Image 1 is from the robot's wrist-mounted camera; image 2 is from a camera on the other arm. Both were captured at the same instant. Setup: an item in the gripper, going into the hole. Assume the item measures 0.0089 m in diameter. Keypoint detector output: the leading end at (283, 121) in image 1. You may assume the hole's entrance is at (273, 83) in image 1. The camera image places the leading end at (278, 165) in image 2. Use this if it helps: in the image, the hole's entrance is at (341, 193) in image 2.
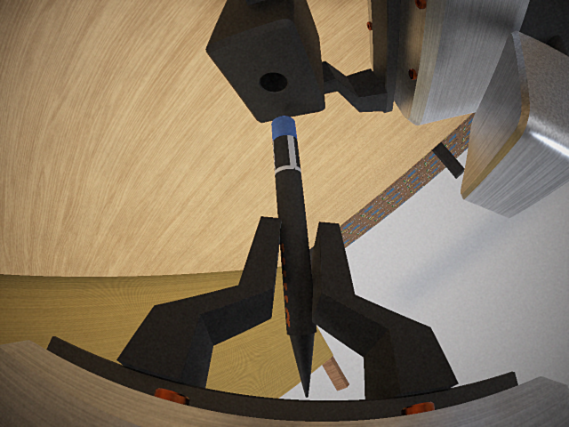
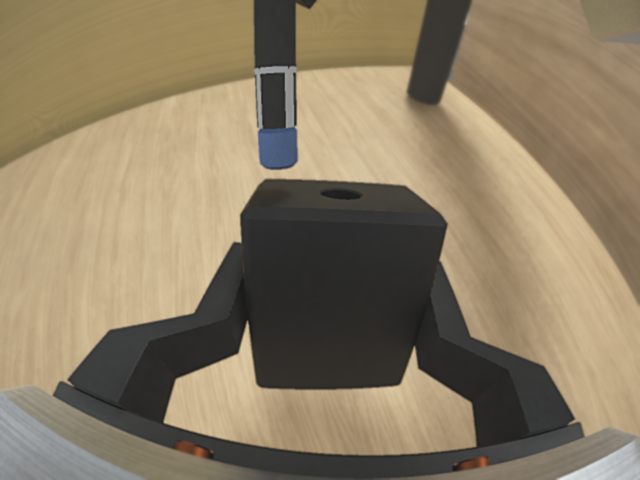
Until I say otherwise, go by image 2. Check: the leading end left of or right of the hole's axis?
Left
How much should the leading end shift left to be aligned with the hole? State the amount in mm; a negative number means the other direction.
-14.7
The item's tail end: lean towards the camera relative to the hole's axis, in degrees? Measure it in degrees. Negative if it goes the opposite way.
6
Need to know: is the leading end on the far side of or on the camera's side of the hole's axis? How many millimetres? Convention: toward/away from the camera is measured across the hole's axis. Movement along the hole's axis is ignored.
Far side, 1.3 mm
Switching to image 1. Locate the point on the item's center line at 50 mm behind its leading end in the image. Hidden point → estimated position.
(295, 257)
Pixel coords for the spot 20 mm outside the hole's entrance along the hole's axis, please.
(269, 128)
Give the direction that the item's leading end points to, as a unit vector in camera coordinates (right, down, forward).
[-0.08, -0.95, 0.30]
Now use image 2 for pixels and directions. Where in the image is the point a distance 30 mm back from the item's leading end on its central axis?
(274, 35)
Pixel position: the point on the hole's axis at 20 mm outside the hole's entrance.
(347, 106)
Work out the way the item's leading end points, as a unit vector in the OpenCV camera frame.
[0.00, 0.87, 0.50]
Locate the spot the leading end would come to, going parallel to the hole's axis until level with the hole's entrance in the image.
(278, 189)
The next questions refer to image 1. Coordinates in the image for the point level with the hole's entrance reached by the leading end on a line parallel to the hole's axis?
(283, 110)
